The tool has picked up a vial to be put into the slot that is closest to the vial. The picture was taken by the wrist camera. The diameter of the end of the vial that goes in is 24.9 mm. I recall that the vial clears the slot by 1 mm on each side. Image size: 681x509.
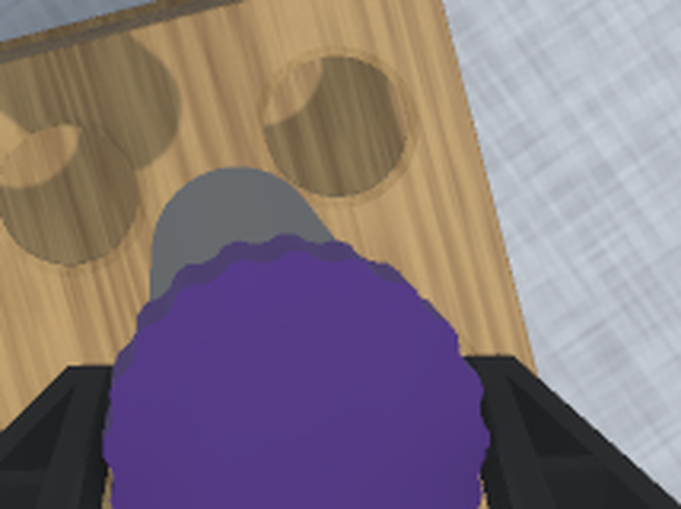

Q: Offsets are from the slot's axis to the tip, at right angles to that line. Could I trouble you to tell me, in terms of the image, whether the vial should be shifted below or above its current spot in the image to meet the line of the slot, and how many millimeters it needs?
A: Above, 4.6 mm

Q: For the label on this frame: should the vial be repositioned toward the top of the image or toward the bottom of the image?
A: Top

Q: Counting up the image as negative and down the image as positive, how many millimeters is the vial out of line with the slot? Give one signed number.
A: +4.6 mm

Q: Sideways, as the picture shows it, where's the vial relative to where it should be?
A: Too far left

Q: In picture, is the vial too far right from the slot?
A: No

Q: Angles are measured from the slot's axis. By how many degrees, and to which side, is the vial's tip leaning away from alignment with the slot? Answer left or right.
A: 6 degrees, left

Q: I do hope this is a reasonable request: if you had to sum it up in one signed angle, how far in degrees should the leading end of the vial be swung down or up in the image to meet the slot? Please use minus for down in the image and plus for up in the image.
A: +6°

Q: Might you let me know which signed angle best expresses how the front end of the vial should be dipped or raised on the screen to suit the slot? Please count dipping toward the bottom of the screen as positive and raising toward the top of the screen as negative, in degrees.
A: -6°
